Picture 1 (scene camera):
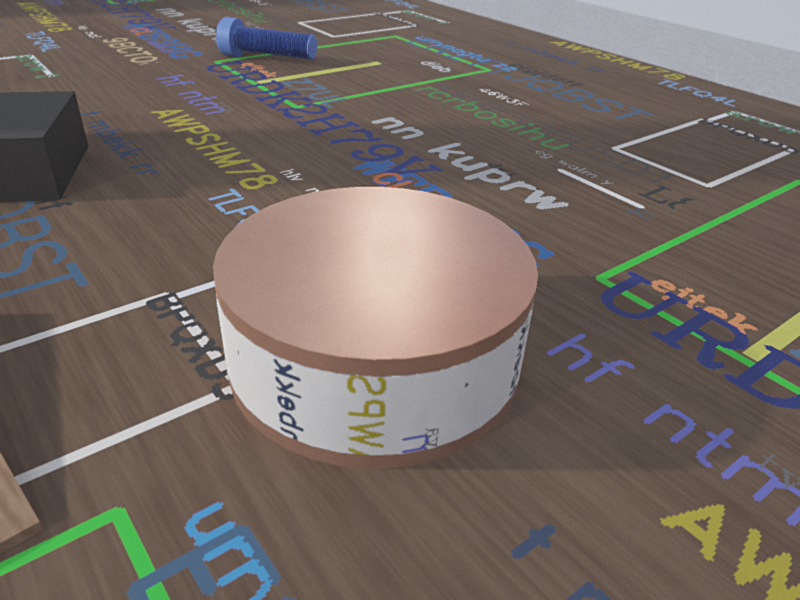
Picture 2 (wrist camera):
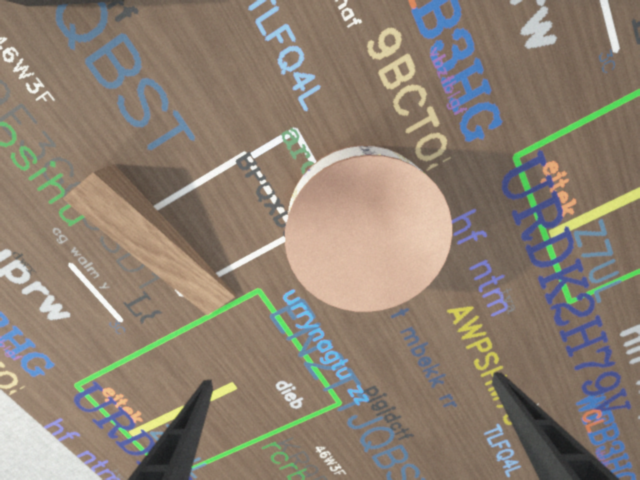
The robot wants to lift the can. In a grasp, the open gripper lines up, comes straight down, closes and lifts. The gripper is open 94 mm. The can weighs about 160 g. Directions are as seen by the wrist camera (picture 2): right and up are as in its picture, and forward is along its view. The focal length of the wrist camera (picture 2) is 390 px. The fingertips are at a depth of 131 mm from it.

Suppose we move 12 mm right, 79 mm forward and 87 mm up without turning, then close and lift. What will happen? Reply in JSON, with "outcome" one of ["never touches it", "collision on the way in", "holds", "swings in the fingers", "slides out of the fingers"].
{"outcome": "slides out of the fingers"}

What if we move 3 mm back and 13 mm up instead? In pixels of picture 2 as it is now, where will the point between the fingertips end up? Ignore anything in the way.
[353, 346]

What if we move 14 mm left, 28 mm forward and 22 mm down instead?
[313, 408]

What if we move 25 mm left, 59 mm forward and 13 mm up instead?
[291, 311]

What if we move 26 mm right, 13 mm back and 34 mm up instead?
[443, 284]

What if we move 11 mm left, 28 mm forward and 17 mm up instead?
[319, 313]

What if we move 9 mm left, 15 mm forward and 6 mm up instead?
[324, 350]

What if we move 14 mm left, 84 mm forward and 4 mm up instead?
[314, 318]
